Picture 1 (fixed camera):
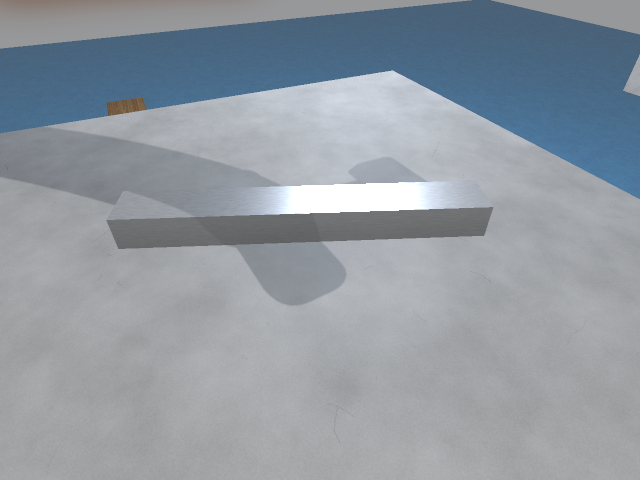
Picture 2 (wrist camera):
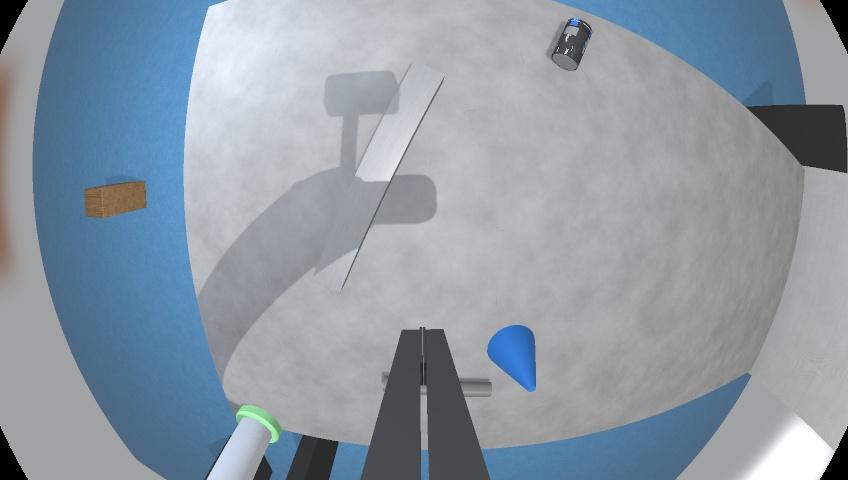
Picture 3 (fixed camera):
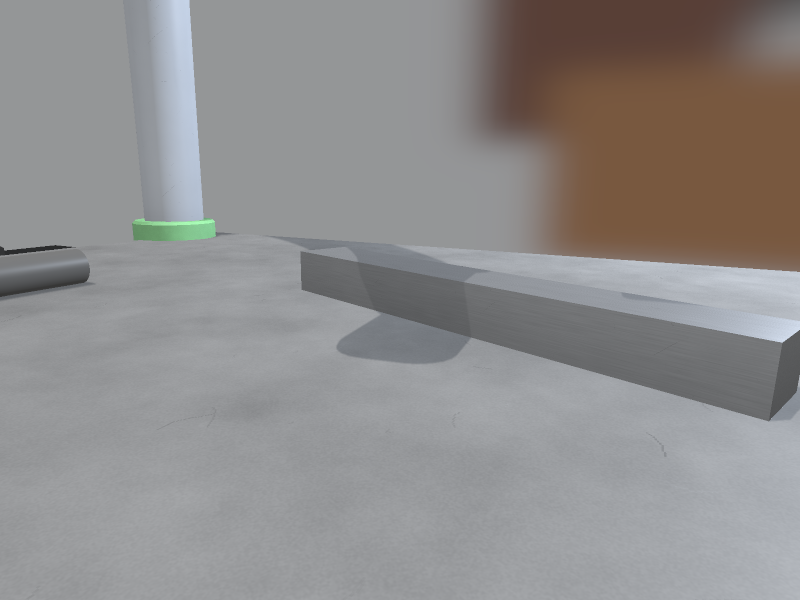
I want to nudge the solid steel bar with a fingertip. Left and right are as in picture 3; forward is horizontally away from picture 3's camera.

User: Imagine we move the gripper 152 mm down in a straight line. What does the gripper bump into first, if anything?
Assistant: Nothing
